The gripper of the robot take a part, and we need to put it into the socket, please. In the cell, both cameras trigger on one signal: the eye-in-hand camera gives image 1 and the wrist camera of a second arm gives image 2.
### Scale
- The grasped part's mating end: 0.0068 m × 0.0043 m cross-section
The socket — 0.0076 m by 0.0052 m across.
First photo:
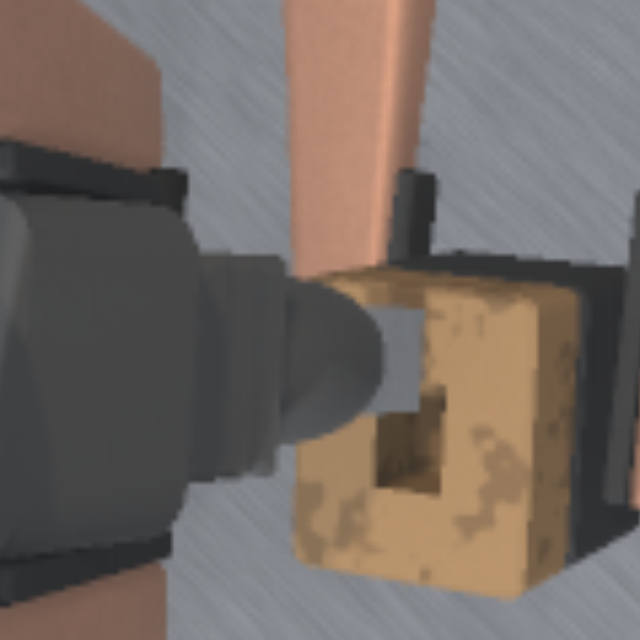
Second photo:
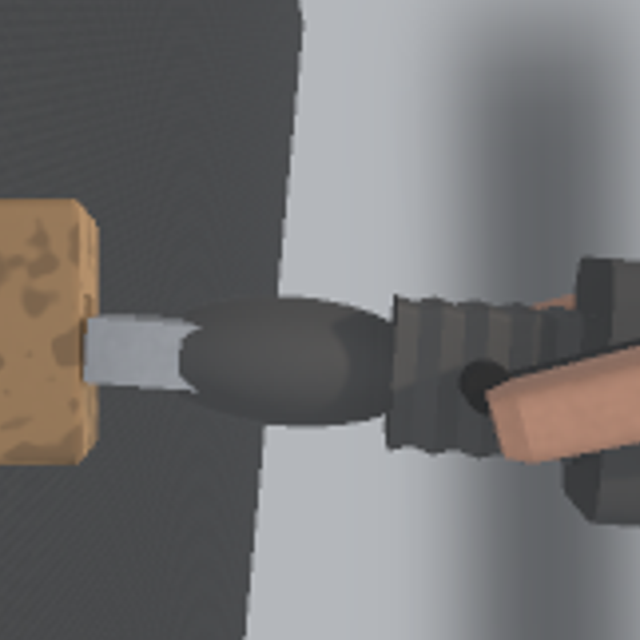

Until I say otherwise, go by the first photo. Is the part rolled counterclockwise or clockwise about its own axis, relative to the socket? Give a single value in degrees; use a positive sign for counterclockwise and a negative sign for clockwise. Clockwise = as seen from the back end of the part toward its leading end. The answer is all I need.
4
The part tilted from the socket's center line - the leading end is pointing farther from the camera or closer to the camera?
Closer
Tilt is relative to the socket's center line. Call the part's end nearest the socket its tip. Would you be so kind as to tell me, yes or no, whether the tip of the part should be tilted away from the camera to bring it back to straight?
Yes
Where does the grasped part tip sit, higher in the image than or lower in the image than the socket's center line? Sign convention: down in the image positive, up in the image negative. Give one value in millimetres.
-5
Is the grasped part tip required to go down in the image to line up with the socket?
Yes
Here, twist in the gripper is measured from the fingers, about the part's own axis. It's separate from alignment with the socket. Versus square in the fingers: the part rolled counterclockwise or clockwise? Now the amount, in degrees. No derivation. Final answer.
Clockwise, 4°
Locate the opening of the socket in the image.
(409, 435)
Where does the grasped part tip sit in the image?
(395, 358)
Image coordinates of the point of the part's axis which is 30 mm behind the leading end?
(105, 364)
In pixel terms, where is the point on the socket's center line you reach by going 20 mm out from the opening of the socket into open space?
(254, 490)
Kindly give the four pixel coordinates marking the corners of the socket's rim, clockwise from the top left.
(378, 375), (446, 384), (440, 496), (372, 486)
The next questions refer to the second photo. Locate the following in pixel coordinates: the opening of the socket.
(89, 331)
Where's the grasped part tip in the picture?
(93, 346)
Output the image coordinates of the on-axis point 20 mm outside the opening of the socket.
(365, 329)
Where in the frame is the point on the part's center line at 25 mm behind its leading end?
(459, 373)
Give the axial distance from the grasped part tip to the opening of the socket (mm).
1 mm
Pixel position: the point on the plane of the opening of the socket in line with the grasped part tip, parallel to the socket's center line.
(84, 346)
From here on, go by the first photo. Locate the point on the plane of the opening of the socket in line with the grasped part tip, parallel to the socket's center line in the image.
(399, 356)
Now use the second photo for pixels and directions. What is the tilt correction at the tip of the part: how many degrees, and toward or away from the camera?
6° toward the camera
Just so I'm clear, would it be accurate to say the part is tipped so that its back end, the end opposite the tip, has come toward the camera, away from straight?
Yes
